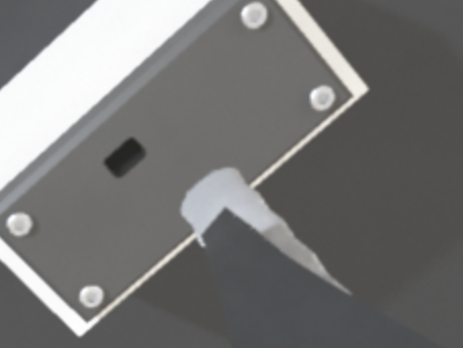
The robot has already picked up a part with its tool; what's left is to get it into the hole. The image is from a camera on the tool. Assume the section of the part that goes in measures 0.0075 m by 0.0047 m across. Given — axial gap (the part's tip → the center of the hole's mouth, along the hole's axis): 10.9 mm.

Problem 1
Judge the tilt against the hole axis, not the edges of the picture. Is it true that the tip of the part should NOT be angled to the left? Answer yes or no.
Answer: no
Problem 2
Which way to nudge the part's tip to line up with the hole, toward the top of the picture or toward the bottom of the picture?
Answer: Up
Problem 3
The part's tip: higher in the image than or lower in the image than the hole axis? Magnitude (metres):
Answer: Lower, 0.0024 m
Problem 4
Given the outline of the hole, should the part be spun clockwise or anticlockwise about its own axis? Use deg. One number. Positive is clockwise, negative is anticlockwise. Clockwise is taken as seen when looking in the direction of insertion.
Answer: 0
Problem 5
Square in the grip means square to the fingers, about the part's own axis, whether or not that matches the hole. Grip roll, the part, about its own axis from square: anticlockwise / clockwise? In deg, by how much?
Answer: Clockwise, 11°
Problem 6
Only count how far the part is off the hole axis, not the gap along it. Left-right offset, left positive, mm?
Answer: -13.1 mm
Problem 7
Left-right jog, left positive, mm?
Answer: 13.1 mm
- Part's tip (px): (203, 184)
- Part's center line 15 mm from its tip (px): (221, 207)
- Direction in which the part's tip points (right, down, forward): [0.01, -0.29, 0.96]
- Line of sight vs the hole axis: 21°
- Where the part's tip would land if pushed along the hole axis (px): (188, 167)
